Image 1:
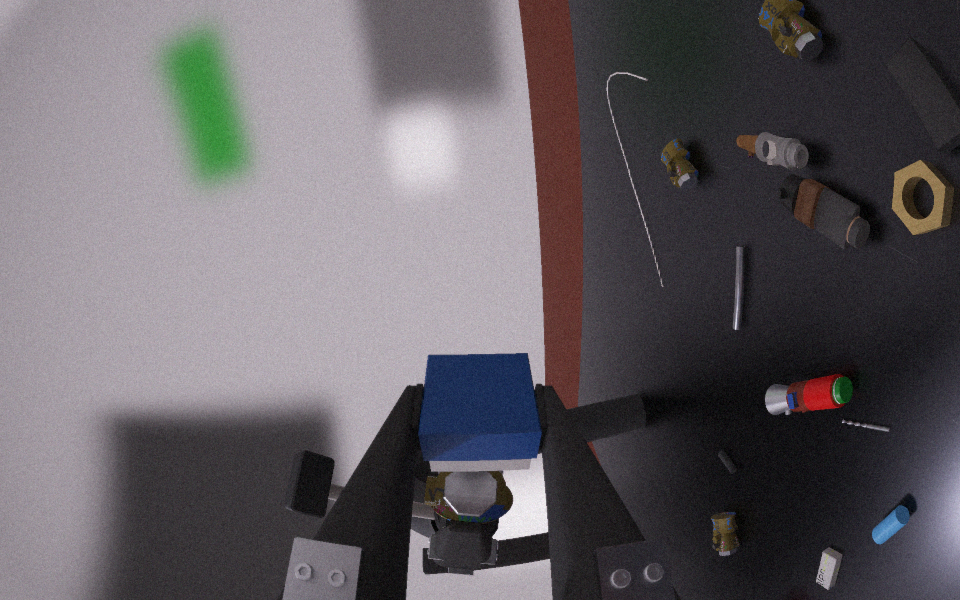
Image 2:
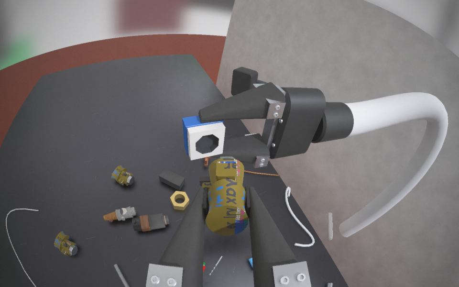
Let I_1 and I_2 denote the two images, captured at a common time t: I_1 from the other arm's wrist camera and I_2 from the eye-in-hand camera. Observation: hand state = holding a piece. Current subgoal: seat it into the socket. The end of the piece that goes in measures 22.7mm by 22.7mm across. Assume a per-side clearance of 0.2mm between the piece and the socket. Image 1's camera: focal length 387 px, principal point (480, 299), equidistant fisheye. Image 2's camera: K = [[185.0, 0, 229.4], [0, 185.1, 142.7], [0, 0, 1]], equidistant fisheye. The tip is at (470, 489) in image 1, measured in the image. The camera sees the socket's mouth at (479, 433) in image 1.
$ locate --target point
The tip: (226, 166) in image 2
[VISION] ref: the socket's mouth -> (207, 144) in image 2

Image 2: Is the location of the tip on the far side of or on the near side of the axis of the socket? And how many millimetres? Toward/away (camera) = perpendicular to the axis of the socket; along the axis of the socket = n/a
near side, 1.6 mm
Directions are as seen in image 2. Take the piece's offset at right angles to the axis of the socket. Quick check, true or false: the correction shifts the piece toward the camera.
False
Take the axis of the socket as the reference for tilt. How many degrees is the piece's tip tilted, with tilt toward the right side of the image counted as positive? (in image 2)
19°
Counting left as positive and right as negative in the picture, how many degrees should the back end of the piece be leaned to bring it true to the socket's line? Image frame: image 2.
-19°
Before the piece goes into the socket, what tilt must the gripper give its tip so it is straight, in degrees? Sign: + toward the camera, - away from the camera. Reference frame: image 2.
+10°
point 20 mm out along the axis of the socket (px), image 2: (214, 159)
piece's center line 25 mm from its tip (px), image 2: (226, 190)
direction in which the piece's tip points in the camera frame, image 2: [-0.02, -0.63, 0.77]
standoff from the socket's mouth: 33.7 mm
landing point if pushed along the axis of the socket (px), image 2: (212, 140)
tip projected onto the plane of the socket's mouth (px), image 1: (468, 445)
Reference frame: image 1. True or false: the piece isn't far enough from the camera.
True
